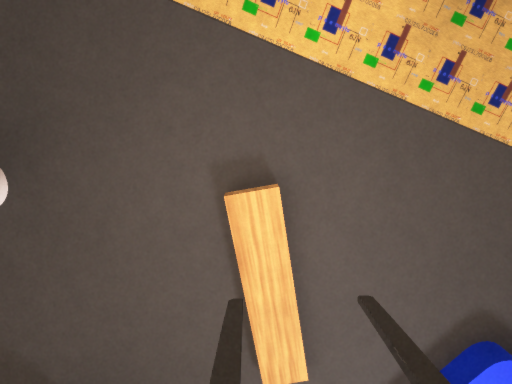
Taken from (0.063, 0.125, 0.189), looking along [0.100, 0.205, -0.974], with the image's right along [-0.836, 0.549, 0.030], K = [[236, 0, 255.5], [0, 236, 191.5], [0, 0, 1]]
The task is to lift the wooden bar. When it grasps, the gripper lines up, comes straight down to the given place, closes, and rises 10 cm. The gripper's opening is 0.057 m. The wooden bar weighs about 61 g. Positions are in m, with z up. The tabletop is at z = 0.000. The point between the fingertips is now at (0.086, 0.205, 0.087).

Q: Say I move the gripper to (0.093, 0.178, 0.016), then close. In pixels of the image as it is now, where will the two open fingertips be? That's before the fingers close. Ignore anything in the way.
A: (217, 218) and (291, 217)

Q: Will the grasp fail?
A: Yes.

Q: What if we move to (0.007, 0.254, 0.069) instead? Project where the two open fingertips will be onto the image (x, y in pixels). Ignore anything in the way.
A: (405, 273) and (501, 271)

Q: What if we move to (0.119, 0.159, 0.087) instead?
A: (128, 265) and (250, 263)
